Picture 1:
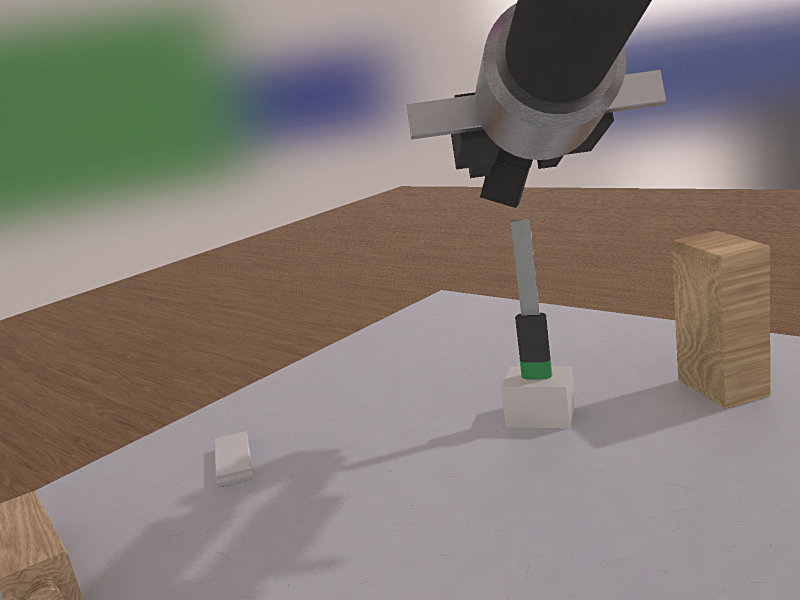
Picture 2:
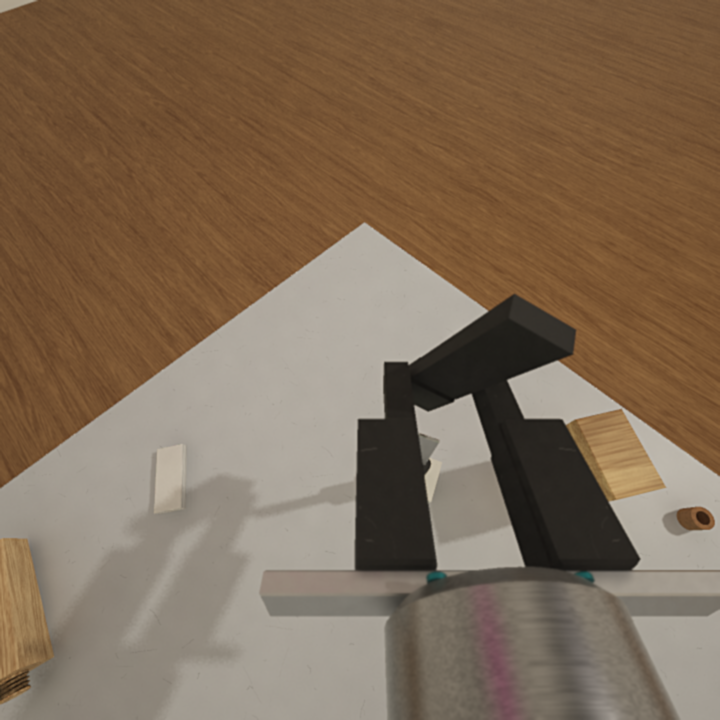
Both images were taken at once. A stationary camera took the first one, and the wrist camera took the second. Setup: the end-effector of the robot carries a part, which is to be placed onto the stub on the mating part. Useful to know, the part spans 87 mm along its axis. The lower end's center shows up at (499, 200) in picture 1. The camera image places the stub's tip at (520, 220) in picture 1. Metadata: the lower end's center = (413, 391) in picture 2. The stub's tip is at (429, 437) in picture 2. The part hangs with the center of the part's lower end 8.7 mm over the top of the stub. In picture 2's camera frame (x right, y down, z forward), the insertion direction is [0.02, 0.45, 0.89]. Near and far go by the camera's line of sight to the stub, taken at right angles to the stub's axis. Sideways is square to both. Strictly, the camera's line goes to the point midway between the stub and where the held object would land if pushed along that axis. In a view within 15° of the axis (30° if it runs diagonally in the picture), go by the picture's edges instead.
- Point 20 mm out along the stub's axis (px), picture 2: (435, 426)
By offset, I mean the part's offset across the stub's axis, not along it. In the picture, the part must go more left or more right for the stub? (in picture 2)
More right
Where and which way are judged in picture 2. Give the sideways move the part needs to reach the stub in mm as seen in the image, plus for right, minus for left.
+15 mm
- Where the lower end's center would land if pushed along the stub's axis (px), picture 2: (412, 397)
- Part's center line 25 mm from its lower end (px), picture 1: (510, 160)
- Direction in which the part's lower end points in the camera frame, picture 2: [-0.33, 0.31, 0.89]
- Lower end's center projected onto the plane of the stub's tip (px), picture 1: (501, 214)
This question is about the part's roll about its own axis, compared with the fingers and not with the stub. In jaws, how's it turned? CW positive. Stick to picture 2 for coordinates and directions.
+21°
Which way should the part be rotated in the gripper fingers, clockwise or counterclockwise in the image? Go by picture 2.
Counterclockwise
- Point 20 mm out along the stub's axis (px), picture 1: (516, 185)
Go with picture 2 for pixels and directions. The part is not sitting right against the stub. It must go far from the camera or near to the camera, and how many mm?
Near to the camera, by 17 mm.
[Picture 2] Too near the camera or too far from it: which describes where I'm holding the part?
Too far from it.
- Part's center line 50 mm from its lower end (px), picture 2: (470, 361)
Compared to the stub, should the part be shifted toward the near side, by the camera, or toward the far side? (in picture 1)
Toward the near side, 20 mm.
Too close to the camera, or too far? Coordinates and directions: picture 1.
Too far.
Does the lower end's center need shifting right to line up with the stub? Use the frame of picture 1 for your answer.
Yes
